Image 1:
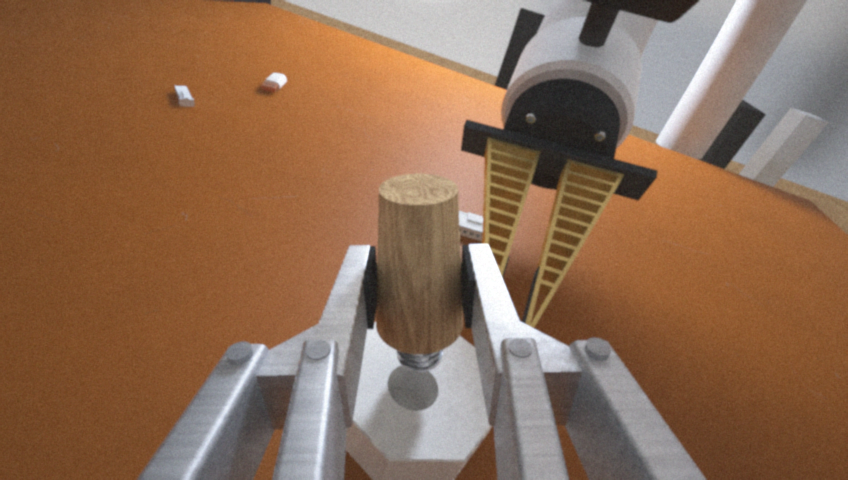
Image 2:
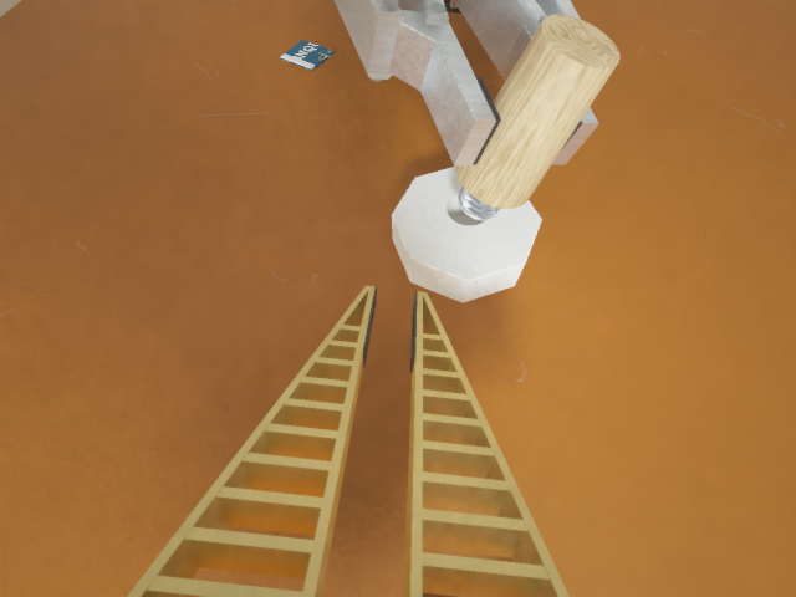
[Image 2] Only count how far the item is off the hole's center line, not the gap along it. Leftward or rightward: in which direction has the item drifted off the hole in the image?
Rightward
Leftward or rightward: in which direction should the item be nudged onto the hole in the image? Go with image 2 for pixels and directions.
Leftward
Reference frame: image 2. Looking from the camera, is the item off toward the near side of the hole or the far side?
Near side
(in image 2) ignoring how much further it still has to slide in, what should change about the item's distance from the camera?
make it farther
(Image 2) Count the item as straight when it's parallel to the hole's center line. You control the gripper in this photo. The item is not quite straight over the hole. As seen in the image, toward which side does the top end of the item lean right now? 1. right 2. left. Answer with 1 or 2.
1
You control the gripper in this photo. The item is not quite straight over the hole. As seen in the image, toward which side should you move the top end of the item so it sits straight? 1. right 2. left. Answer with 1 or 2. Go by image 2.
2
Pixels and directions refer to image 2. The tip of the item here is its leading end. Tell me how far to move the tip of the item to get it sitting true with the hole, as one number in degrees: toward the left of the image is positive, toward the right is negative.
-15°
